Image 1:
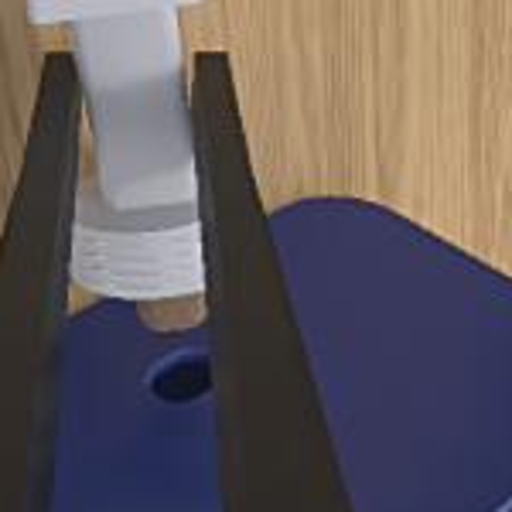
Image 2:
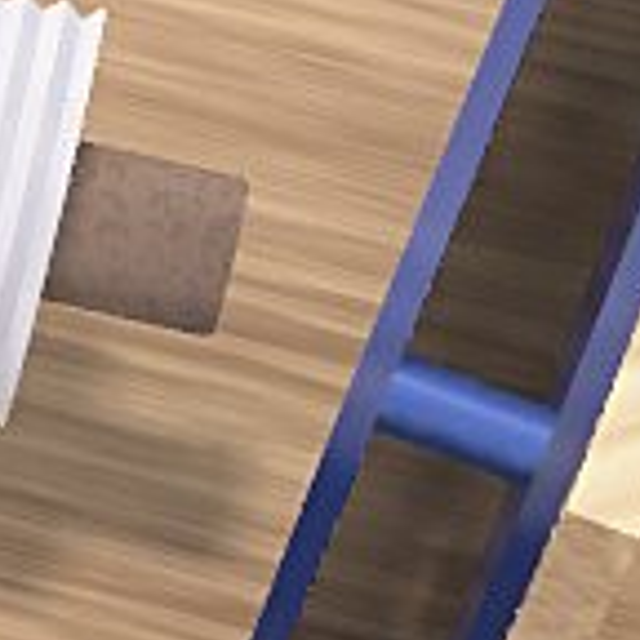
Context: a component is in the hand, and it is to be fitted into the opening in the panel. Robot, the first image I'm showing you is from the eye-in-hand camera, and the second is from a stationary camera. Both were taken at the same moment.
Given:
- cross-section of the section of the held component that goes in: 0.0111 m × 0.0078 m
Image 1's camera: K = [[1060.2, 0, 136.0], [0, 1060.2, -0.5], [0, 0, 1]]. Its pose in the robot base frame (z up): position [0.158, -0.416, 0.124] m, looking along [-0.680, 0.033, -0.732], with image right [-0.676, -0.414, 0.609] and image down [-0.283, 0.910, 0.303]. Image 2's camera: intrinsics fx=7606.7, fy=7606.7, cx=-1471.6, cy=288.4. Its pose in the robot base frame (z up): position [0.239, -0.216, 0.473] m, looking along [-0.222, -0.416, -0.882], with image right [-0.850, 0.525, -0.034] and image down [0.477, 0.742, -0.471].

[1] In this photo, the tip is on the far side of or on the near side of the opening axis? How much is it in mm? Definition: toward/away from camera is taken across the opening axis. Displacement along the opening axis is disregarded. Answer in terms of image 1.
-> 2.1 mm to the far side

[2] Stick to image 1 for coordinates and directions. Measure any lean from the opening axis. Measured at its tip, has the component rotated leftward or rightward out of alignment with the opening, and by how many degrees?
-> Rightward, 7°

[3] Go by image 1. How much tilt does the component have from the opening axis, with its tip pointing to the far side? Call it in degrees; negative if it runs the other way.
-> +7

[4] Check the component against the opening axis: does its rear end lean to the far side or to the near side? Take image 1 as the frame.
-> near side

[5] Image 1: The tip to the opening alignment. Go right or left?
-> right

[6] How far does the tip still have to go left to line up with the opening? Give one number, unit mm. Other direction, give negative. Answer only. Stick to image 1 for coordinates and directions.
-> -1.5

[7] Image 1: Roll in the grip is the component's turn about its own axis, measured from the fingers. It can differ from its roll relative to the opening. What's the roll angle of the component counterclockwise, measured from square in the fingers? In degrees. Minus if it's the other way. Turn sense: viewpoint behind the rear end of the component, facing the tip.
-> +1

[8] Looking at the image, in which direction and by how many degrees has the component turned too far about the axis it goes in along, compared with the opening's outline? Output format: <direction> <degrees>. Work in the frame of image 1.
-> clockwise 38

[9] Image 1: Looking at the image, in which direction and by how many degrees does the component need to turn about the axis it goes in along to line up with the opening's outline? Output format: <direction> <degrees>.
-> counterclockwise 38
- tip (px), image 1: (174, 311)
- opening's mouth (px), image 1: (185, 374)
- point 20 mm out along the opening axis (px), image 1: (184, 270)
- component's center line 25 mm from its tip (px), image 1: (152, 186)
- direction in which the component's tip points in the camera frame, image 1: [0.15, 0.86, 0.49]
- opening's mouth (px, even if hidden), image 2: (389, 299)
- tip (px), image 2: (229, 258)
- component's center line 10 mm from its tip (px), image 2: (81, 224)
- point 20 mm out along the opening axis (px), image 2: (101, 191)
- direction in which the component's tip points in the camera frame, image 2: [0.96, 0.23, -0.15]
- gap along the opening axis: 10.6 mm
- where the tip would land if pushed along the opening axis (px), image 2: (382, 316)
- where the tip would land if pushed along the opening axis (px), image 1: (175, 365)

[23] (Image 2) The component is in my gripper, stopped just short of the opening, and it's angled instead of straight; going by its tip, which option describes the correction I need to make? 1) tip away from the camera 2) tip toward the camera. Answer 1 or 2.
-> 2

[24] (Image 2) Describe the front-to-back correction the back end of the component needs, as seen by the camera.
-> Leaning away from the camera
